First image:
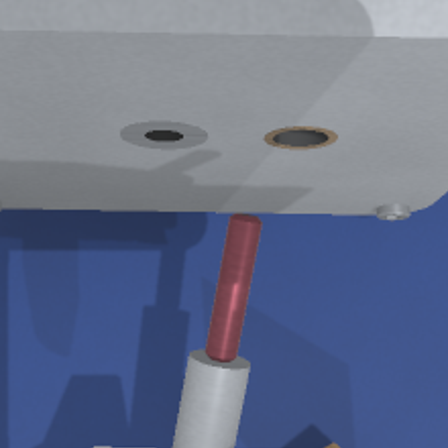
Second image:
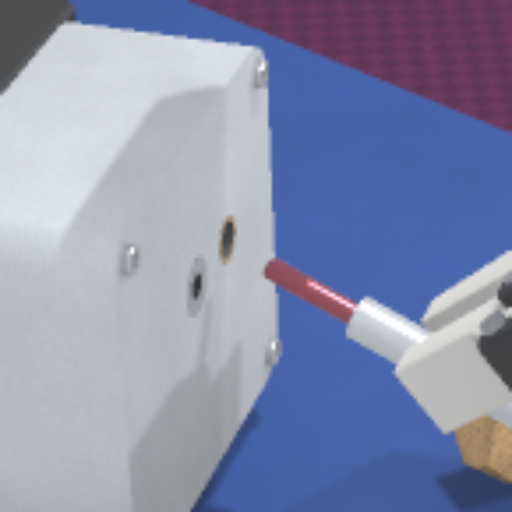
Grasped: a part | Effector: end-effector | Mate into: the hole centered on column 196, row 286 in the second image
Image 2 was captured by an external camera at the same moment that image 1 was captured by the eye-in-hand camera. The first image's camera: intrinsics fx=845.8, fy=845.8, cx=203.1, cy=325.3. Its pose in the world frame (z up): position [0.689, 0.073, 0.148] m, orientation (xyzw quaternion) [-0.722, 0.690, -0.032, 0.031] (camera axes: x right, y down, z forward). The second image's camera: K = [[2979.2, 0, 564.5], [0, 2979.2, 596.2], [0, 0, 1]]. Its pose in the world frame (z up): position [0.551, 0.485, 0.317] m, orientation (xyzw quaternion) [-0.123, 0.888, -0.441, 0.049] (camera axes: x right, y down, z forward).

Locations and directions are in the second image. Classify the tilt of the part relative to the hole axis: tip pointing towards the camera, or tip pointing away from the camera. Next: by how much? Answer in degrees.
2.3° towards

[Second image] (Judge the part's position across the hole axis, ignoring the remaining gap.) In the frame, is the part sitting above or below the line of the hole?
Above

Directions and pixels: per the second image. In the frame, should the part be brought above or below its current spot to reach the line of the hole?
Below

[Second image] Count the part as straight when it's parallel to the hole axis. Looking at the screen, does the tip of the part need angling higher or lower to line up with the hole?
Lower

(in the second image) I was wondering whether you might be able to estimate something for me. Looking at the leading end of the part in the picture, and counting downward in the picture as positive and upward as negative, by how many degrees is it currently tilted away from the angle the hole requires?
-20.4°

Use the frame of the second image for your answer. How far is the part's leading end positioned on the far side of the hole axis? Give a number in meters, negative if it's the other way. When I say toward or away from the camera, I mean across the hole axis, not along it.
+0.0086

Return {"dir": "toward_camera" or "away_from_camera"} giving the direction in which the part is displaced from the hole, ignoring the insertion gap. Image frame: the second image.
{"dir": "away_from_camera"}
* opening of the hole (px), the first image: [164, 135]
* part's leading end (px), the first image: [246, 215]
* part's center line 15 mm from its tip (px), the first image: [224, 335]
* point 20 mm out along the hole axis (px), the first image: [160, 302]
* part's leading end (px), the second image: [267, 266]
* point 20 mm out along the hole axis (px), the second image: [309, 303]
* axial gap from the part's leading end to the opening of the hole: 0.0094 m
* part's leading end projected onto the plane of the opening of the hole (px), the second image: [215, 258]
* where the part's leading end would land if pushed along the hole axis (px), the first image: [247, 138]

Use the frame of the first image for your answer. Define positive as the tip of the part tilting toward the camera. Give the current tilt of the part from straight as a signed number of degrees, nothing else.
18.6

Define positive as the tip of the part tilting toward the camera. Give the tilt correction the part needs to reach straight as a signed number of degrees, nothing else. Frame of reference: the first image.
-18.6
